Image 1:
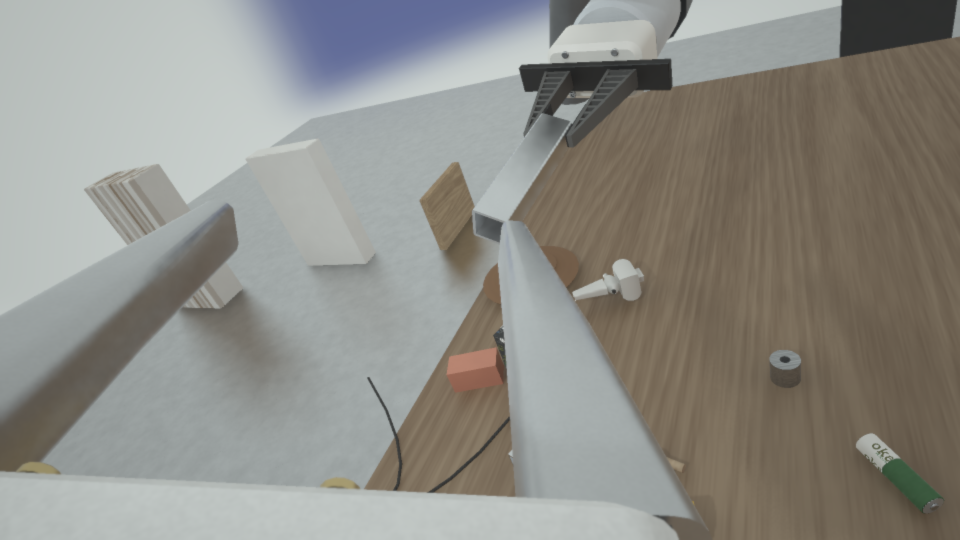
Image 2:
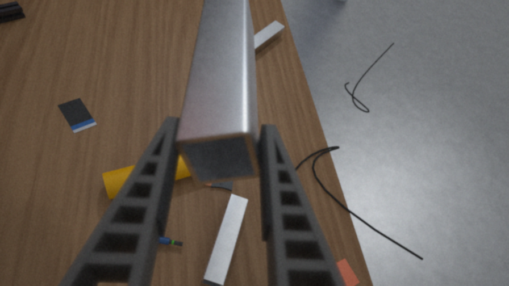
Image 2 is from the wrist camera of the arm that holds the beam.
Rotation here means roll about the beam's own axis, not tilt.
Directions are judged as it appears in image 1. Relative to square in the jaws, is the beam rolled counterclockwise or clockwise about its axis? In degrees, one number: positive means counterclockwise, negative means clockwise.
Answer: -17
